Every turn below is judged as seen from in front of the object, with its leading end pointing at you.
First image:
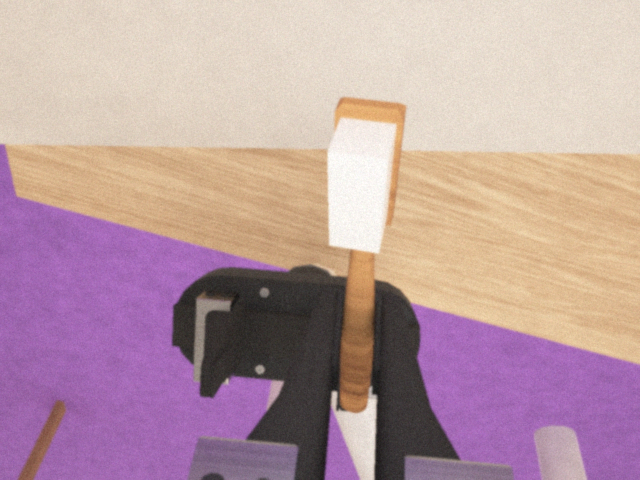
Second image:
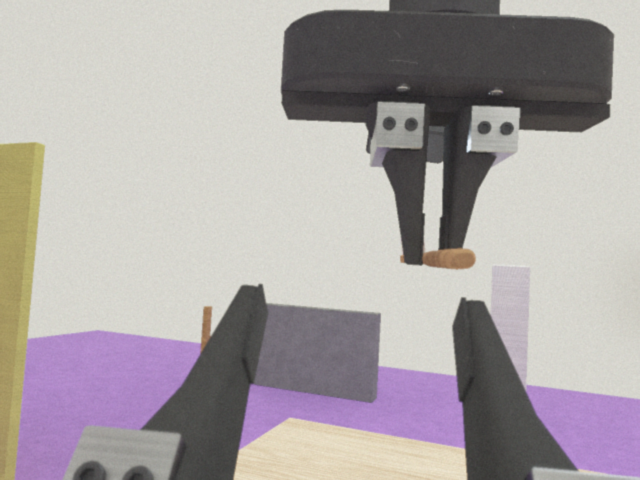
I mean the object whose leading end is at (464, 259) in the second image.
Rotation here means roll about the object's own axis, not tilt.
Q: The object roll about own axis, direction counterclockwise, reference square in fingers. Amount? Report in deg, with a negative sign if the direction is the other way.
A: 8

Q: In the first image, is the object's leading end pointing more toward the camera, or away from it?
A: Away
